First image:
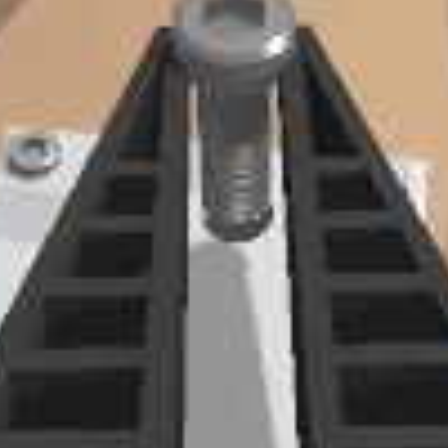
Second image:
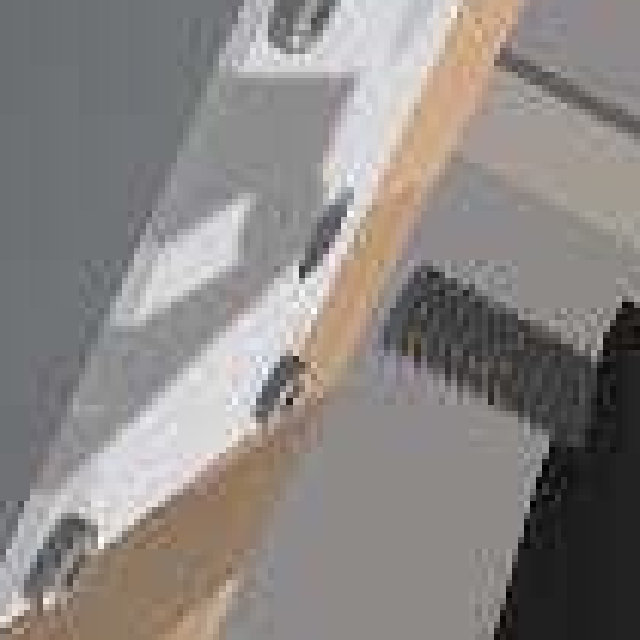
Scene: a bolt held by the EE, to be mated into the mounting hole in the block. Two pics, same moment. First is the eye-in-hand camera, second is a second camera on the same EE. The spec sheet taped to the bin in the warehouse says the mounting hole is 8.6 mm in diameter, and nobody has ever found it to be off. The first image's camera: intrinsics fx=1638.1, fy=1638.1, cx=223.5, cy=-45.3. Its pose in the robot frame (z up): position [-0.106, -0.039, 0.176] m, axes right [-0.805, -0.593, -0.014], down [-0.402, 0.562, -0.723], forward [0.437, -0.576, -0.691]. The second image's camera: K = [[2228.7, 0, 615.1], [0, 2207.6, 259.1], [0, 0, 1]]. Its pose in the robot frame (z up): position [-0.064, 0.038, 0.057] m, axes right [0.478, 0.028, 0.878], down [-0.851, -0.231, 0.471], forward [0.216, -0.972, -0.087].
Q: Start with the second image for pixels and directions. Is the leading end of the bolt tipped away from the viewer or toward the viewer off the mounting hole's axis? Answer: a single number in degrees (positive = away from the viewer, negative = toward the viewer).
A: 0
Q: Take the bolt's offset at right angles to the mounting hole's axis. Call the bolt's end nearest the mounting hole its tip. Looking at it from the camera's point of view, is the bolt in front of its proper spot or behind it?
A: front
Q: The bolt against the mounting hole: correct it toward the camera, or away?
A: away
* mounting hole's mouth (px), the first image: [236, 212]
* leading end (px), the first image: [236, 198]
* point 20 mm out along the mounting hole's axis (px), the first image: [235, 100]
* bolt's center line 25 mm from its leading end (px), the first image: [233, 45]
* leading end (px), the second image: [402, 304]
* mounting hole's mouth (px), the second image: [326, 233]
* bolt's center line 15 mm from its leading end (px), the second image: [573, 396]
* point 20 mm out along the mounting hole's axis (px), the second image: [547, 352]
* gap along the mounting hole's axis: 8.8 mm
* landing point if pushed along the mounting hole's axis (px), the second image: [303, 251]
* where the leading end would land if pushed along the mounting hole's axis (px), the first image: [236, 245]
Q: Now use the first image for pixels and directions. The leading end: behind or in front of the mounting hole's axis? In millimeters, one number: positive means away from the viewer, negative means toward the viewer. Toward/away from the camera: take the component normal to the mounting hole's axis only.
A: -4.7
